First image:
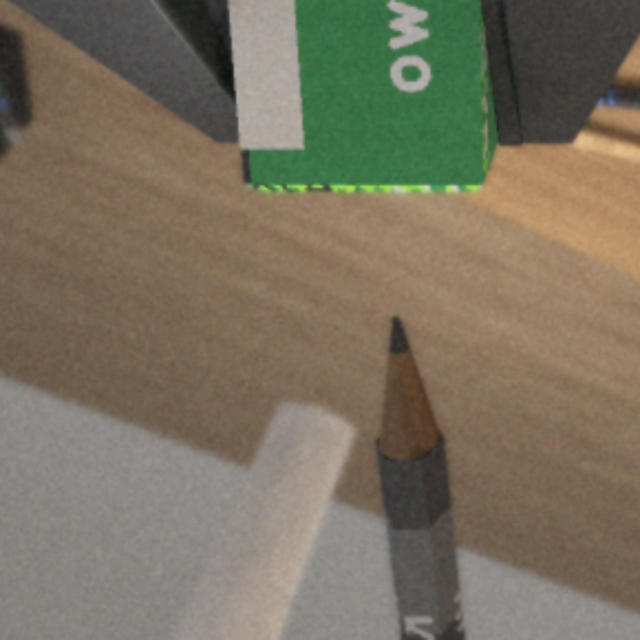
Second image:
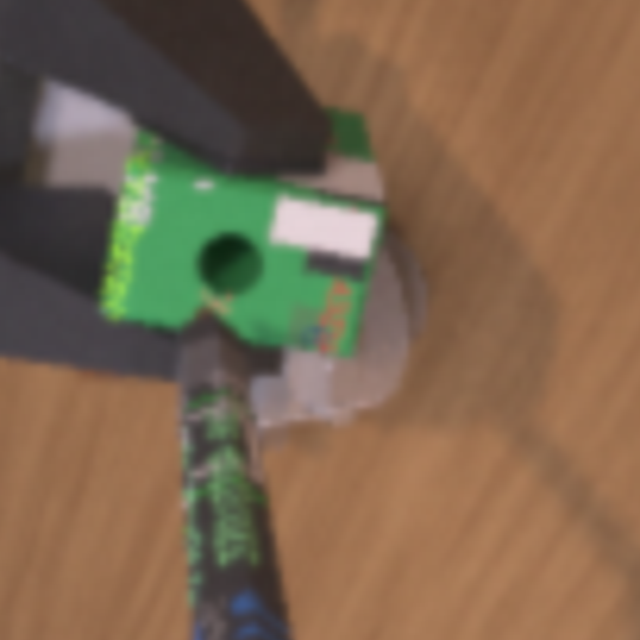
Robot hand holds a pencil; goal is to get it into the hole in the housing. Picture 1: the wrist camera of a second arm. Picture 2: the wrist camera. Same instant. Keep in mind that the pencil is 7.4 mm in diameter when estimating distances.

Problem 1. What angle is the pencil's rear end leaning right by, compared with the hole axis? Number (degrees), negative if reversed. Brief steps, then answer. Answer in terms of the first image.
Leading end at (395, 317)
30 mm back along its center line: (424, 563)
If it were straight, that would be at (408, 574)
The difference has a component of 16.9 px right
At about 9.5 px/mm, that's 16.9 / 9.5 = 1.8 mm
Its rear end leans asin(1.8 / 30) = 3° that way, so its leading end points left
Answer: 3
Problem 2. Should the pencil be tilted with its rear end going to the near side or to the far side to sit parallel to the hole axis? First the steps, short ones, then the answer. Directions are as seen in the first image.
Leading end at (395, 317)
30 mm back along its center line: (424, 563)
If it were straight, that would be at (408, 574)
The difference has a component of 7.5 px to the far side
At about 7.18 px/mm, that's 7.5 / 7.18 = 1.0 mm
Its rear end leans asin(1.0 / 30) = 2° that way, so its leading end points to the near side
Answer: near side
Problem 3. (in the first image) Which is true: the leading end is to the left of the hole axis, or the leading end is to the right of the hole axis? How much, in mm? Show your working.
Leading end at (395, 317), hole at (396, 144)
Gap along the axis ≈ 17.2 mm
Pushed straight in, it lands at (388, 153)
Its miss has a component of 8.3 px left
Scale that way ≈ 10.39 px/mm
Offset = 8.3 / 10.39 = 0.8 mm
Answer: 0.8 mm left
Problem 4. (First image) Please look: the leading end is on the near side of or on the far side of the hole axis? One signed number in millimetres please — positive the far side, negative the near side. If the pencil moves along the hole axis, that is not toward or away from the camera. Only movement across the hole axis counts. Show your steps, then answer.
The first image: leading end at (395, 317), hole at (396, 144)
The second image: leading end at (204, 307), hole at (230, 264)
Let g be the gap along the axis, d the offset away from the first image's camera, and s the offset to the right in the first image
s ≈ -0.8 mm
In the first image it looks 17.2 mm out along the axis: 0.96 g - 0.29 d = 17.2
In the second image it looks -2.7 mm across the axis (right is positive): 0.93 d + 0.37 s = -2.7
Solving: g = 17.1 mm, d = -2.6 mm
Answer: -2.6
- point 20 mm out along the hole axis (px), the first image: (404, 328)
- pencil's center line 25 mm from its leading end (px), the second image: (212, 376)
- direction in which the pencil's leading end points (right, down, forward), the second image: [-0.14, -0.27, 0.95]
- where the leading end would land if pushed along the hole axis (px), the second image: (207, 262)
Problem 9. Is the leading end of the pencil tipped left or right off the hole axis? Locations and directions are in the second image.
left
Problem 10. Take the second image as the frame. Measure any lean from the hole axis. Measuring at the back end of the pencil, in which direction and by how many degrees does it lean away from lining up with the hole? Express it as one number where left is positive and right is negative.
-3°
